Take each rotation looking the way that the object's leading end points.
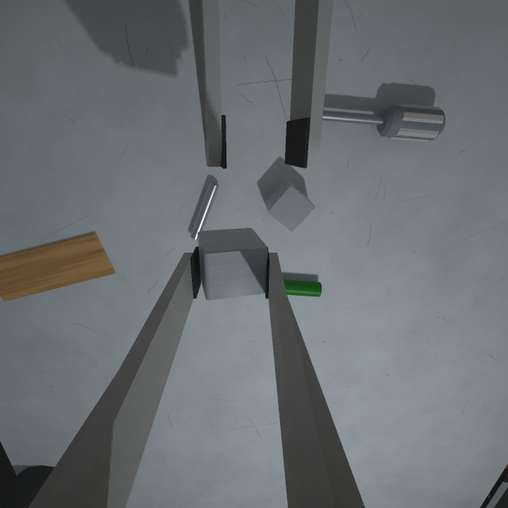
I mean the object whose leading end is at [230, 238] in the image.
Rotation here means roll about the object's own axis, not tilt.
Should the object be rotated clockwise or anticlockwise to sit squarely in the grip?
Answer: Anticlockwise
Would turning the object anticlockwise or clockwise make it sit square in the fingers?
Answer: Anticlockwise
